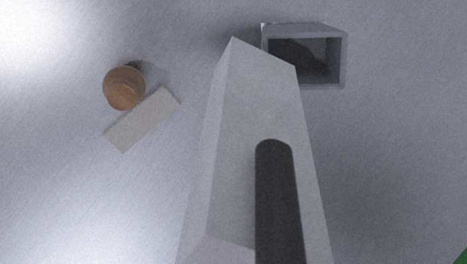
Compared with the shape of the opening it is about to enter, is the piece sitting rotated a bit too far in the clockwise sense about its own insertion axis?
Yes

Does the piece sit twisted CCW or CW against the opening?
It sits twisted 29° CW.

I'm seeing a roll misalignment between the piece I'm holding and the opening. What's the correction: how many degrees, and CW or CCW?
29° CCW

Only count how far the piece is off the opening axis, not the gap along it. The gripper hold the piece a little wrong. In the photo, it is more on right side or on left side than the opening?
Left side

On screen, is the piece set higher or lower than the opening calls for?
lower

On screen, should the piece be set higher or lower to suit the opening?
higher

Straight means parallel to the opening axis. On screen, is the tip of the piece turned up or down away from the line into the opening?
up
